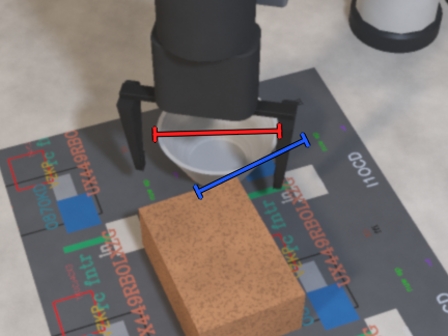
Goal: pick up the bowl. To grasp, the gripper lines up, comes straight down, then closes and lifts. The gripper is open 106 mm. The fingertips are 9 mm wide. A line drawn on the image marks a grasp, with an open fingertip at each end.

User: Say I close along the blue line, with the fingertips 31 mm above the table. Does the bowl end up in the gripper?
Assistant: No.
